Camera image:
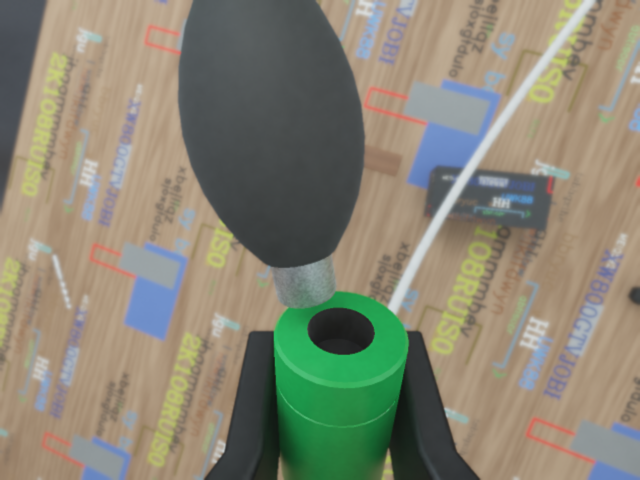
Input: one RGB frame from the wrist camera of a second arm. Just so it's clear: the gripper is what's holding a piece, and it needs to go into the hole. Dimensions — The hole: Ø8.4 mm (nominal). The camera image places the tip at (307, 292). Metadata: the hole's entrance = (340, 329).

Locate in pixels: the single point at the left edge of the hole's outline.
(307, 327)

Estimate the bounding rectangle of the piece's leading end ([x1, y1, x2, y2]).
[277, 278, 337, 309]

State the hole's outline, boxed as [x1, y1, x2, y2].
[307, 307, 374, 355]

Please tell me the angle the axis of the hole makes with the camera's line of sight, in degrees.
47.4 deg

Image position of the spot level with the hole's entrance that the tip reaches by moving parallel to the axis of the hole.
(307, 318)

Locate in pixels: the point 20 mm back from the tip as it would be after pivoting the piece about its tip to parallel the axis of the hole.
(308, 123)

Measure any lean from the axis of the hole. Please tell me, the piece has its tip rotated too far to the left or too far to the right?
Too far to the right.

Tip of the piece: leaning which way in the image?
Right

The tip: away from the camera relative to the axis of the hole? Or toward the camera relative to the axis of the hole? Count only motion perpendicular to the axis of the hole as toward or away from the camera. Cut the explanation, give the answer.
Away

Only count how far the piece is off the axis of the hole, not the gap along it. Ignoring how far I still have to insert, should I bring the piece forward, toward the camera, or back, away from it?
I should bring it forward.

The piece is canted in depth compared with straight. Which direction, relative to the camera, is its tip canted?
Toward the camera

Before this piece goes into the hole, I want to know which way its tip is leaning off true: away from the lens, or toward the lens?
Toward the lens
